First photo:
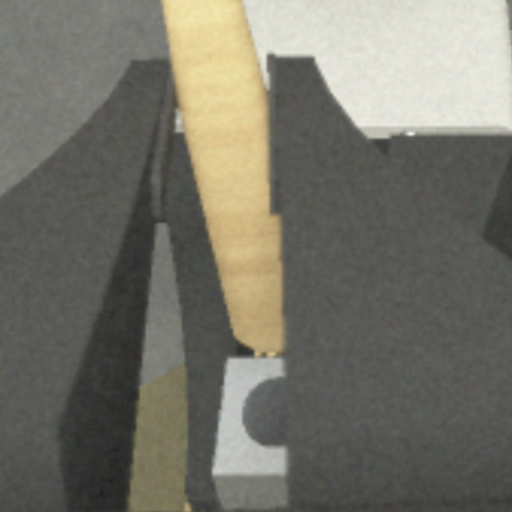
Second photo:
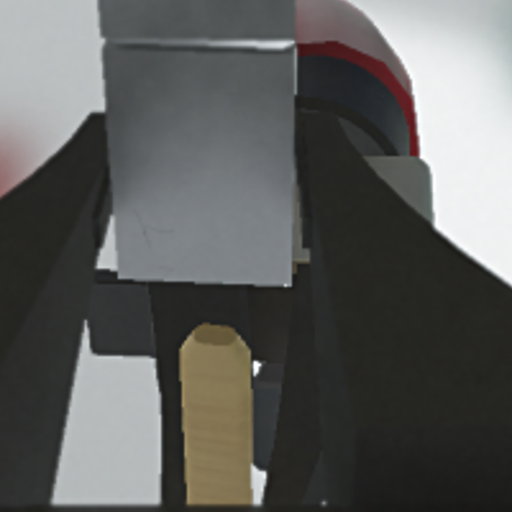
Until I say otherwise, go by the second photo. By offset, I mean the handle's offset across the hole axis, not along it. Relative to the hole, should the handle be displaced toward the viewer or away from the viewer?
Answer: Toward the viewer

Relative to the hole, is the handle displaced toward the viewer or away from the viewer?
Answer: Away from the viewer
